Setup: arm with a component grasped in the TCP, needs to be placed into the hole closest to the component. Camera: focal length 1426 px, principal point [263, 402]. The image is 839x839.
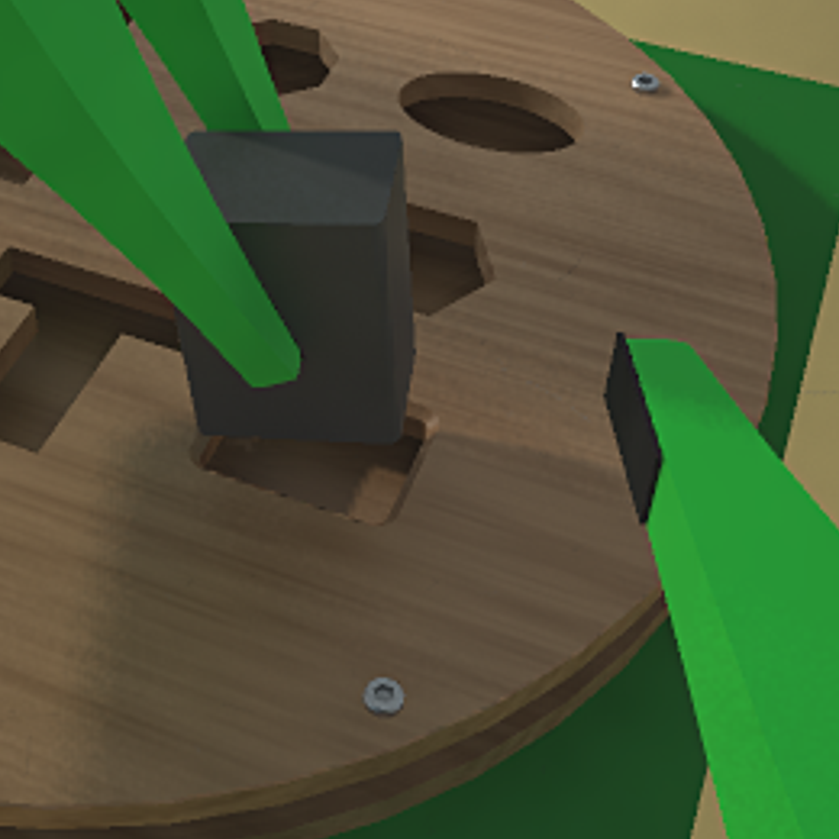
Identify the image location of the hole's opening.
[315, 437]

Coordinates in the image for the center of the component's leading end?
[308, 389]

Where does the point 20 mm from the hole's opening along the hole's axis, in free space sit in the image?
[318, 355]

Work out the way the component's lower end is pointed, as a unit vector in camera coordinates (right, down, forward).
[0.12, 0.73, 0.67]

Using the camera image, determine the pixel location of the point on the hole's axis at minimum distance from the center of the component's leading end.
[316, 389]

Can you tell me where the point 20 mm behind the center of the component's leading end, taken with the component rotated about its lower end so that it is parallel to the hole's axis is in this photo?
[311, 300]

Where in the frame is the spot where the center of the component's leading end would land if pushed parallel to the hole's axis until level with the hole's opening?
[307, 437]

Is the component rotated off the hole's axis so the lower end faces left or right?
Right

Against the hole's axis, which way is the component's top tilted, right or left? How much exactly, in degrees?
6.9° left

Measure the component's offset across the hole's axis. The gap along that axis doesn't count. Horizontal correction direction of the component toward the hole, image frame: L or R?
R

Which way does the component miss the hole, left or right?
left

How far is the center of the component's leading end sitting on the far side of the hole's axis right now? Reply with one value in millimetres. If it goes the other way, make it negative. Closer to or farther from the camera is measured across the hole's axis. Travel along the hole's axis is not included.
0

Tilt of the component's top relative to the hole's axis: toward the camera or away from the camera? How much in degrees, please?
5.2° away

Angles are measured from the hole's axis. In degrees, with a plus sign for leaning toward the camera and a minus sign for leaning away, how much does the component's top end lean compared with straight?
-5.2°

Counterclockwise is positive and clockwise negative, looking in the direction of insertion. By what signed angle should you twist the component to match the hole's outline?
-12.8°

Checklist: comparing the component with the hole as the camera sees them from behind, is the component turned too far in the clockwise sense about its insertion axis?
No
